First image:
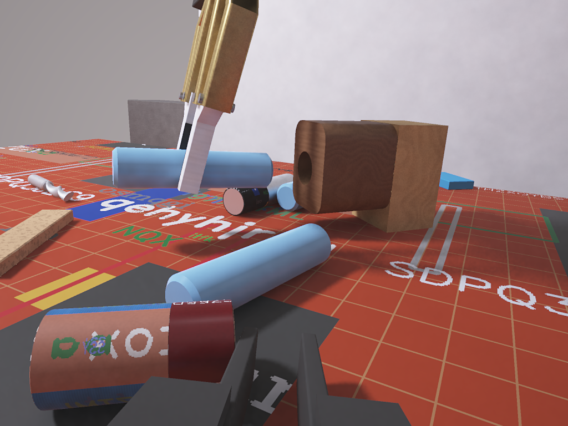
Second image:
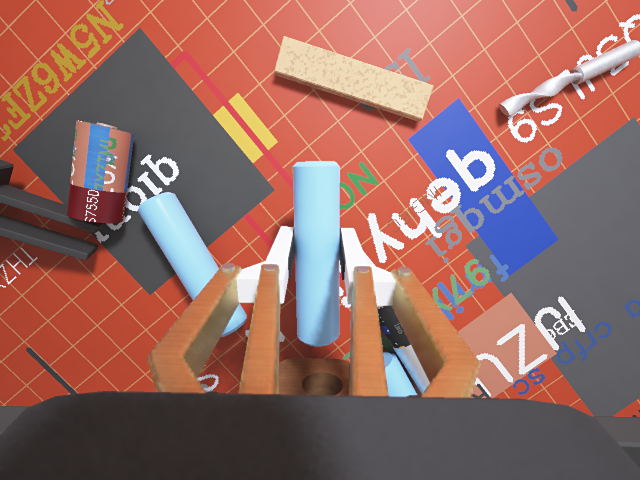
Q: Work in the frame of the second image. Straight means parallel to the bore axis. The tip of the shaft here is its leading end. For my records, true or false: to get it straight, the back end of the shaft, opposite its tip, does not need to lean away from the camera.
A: False
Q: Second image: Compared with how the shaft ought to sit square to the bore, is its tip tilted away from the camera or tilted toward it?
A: Away from the camera
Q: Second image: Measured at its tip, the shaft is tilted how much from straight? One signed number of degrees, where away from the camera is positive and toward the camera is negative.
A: +3°
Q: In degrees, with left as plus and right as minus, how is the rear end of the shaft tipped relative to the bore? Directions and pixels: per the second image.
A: +2°
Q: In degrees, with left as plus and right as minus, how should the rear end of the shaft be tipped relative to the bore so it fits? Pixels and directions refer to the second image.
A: -2°
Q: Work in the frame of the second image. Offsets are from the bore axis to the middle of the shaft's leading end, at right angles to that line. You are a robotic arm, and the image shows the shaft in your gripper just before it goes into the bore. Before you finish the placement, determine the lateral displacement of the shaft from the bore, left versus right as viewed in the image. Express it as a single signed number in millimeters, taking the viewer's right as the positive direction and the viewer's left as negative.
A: -2.7 mm
